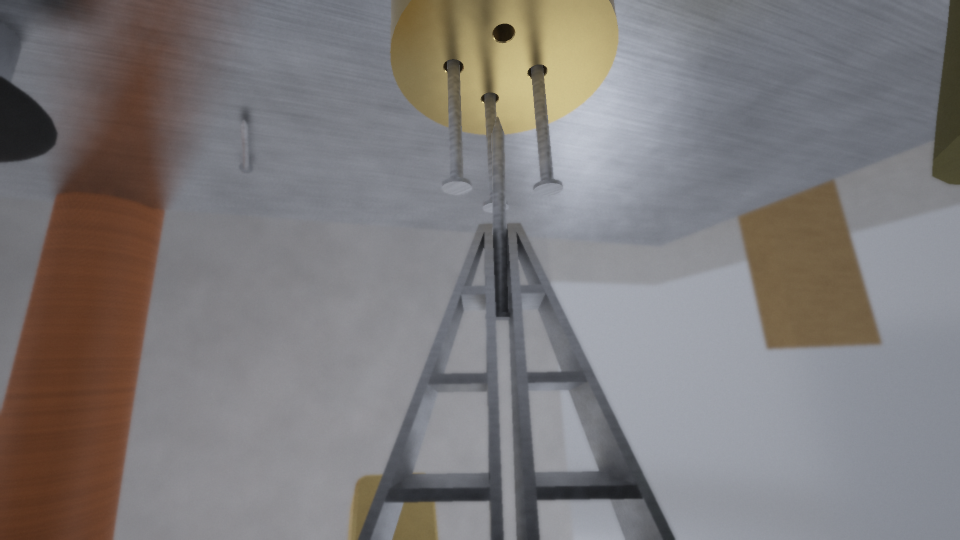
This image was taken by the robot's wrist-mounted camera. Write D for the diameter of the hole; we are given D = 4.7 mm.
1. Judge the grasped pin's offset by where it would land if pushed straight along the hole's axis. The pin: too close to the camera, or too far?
Too far
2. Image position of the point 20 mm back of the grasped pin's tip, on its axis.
(498, 192)
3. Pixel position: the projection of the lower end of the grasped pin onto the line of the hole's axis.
(507, 82)
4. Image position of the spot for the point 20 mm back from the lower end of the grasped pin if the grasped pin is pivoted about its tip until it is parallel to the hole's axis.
(502, 192)
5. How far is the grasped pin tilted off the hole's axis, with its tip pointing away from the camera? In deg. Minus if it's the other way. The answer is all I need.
0
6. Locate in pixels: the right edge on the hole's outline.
(514, 32)
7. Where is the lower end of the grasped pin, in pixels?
(497, 117)
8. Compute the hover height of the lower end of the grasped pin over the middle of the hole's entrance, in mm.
12.7
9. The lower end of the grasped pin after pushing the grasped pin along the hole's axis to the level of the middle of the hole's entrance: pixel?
(495, 73)
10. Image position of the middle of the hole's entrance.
(503, 33)
